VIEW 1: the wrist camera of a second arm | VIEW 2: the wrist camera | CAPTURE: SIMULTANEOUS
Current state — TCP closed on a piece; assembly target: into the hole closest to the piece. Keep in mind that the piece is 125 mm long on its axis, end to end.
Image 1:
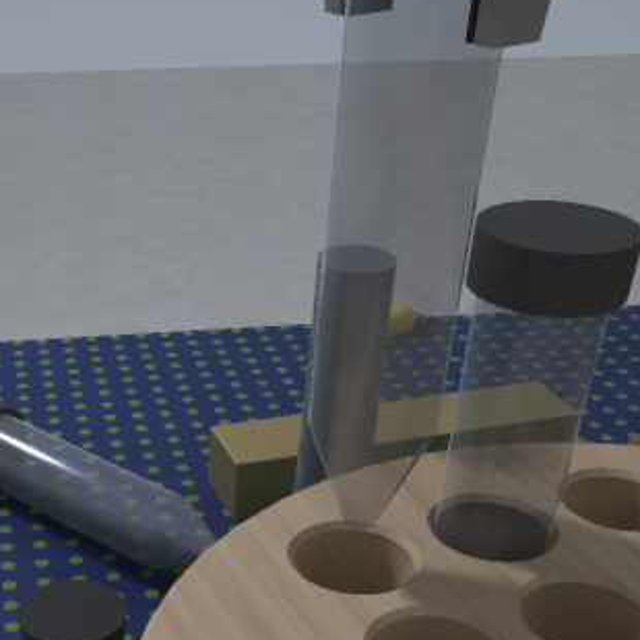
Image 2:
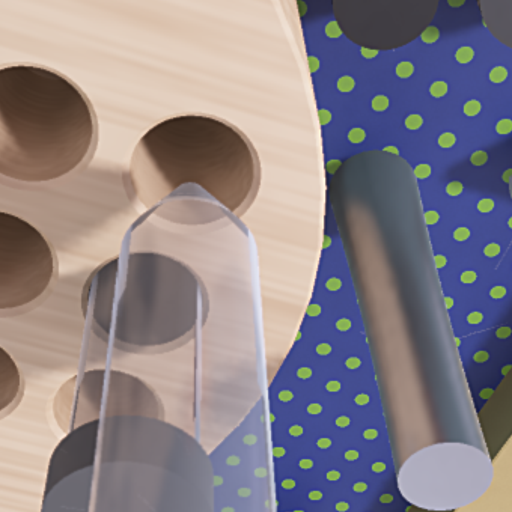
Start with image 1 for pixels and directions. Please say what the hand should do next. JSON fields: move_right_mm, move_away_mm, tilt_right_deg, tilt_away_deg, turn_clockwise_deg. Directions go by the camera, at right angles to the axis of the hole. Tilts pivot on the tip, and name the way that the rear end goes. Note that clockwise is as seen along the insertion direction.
{"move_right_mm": -0.1, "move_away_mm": 0.2, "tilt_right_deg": 0, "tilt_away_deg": 0, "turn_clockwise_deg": 0}

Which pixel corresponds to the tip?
(359, 521)

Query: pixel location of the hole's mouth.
(354, 555)

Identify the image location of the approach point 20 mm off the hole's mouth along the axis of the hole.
(364, 478)

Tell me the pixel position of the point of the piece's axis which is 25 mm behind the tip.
(372, 418)

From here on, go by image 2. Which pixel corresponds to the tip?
(190, 196)

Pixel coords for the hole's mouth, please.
(191, 175)

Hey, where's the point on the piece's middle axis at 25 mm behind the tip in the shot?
(188, 261)

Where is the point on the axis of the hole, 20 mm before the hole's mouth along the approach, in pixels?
(190, 223)

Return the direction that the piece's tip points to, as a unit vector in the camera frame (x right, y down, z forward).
[0.01, -0.57, 0.82]

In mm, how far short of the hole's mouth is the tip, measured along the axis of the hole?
9.2 mm

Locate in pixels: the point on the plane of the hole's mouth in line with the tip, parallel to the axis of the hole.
(190, 175)

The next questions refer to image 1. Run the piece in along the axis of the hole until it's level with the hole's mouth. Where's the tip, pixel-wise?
(354, 556)
